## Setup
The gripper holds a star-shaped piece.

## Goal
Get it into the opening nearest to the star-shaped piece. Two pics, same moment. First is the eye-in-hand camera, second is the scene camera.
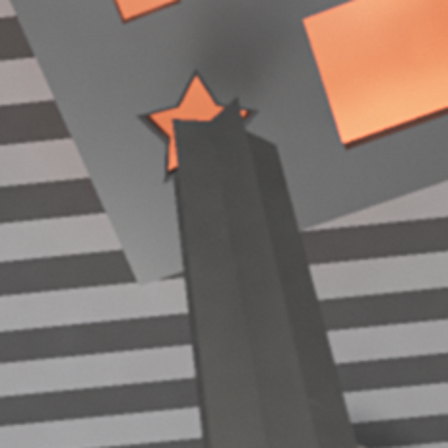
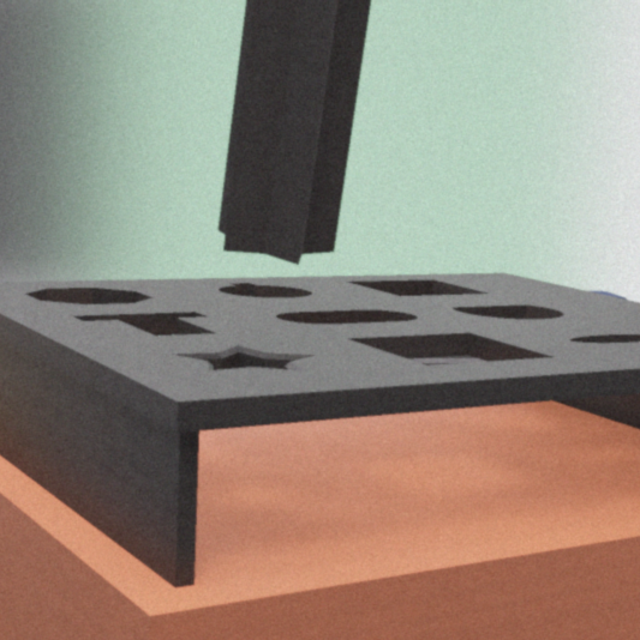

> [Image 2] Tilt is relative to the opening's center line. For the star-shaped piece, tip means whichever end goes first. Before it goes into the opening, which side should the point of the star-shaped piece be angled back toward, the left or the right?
It should be angled back toward the right.
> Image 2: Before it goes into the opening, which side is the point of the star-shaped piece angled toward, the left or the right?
It's angled toward the left.
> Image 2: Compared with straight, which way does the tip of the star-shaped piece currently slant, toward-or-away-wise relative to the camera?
Away from the camera
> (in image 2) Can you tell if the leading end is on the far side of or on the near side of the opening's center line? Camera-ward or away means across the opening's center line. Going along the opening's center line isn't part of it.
far side
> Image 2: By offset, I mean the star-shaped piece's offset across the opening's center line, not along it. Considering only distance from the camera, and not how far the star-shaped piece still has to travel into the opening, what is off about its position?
It is too far from the camera
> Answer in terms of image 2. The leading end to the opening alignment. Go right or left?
left
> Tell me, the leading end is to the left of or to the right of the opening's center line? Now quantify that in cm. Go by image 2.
0.32 cm right
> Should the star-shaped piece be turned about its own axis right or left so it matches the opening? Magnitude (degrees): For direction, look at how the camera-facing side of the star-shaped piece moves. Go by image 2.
20 degrees right
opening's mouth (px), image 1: (198, 132)
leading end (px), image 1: (219, 147)
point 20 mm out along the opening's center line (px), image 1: (199, 168)
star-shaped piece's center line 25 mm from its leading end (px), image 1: (233, 223)
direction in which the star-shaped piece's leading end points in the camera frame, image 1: [-0.10, -0.64, 0.77]
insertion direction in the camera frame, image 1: [-0.03, -0.49, 0.87]
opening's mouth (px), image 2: (247, 358)
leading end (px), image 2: (271, 245)
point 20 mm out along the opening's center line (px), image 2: (252, 237)
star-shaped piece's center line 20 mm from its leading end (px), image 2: (287, 127)
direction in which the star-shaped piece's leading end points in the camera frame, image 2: [-0.18, 0.94, 0.29]
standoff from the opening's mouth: 1.84 cm
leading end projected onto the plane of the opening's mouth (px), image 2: (267, 355)
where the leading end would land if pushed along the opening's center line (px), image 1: (217, 115)
